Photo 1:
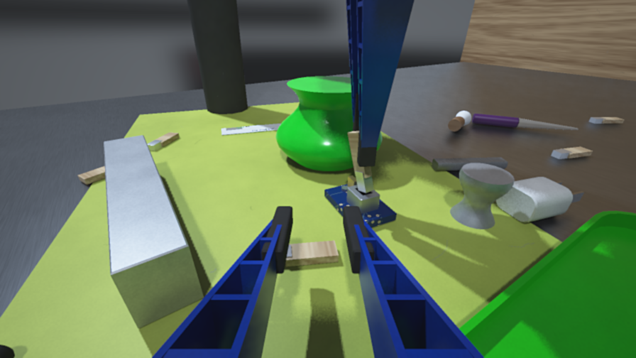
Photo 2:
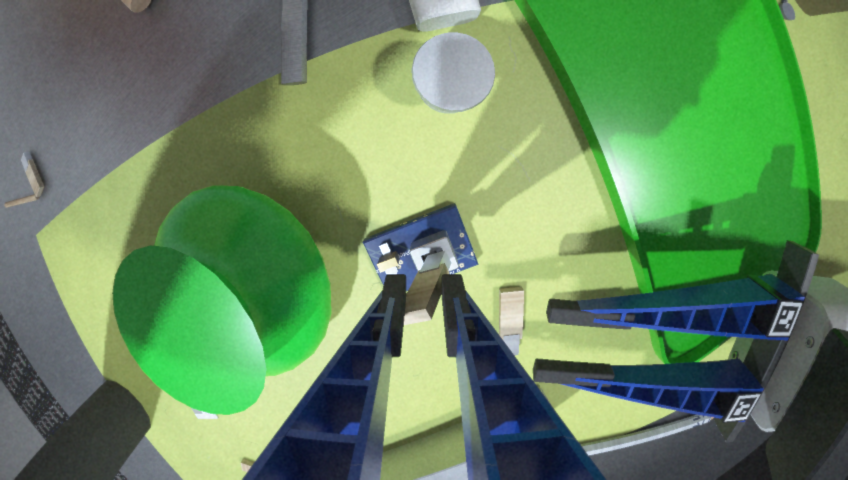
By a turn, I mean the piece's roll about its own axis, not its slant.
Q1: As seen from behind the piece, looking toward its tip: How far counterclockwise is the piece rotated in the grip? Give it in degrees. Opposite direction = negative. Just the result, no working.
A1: 26
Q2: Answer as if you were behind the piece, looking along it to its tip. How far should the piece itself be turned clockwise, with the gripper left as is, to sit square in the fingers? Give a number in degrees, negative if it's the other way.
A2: 26
